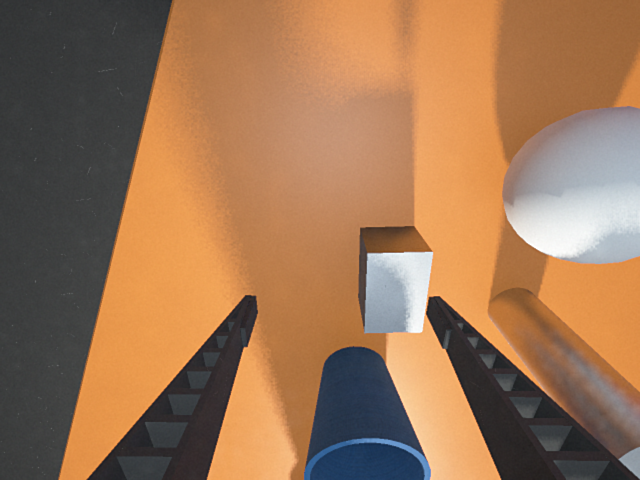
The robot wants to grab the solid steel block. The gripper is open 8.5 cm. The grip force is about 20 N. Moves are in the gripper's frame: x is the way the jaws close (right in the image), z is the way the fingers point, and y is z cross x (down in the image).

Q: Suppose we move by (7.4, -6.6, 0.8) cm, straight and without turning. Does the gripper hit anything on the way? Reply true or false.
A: true
